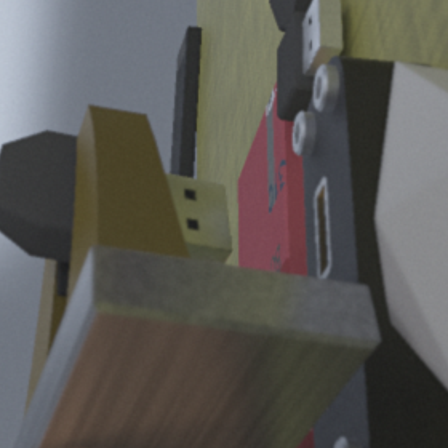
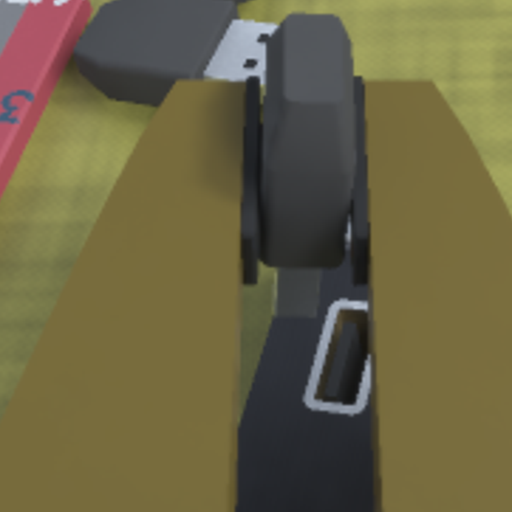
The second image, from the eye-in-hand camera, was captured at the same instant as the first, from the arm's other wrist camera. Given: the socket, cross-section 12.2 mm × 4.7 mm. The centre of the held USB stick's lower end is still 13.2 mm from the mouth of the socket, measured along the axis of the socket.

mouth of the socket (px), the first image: (322, 230)
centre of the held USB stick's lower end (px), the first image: (223, 225)
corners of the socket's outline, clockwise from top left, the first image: (324, 183), (329, 265), (320, 278), (316, 197)
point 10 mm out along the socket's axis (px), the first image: (251, 223)
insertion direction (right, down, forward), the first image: [1.00, 0.10, 0.01]
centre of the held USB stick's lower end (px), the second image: (295, 269)
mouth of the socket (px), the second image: (346, 355)
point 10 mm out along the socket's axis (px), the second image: (334, 299)
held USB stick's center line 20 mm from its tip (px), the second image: (305, 149)
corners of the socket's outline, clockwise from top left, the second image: (339, 307), (379, 311), (355, 406), (313, 400)
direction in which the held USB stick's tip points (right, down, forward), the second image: [-0.05, 0.73, 0.68]
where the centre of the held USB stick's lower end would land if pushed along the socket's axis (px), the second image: (314, 342)
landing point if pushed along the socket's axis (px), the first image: (315, 234)
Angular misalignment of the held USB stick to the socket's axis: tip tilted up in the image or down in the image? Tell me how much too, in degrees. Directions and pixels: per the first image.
5° down
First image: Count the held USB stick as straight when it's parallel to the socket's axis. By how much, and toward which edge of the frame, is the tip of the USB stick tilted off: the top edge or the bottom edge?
5° toward the bottom edge
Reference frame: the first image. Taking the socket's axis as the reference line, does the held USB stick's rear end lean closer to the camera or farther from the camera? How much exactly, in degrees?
11° closer
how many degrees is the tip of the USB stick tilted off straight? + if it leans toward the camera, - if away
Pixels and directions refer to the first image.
-11°
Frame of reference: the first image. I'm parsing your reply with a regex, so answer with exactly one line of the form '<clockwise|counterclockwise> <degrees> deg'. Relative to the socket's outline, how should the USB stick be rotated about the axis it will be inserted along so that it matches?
clockwise 14 deg
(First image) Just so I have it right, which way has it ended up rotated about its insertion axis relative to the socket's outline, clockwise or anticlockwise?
Anticlockwise
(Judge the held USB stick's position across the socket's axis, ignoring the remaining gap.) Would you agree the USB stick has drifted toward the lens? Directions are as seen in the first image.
No
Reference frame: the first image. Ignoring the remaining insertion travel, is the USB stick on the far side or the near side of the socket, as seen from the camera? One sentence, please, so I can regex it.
It is on the far side.
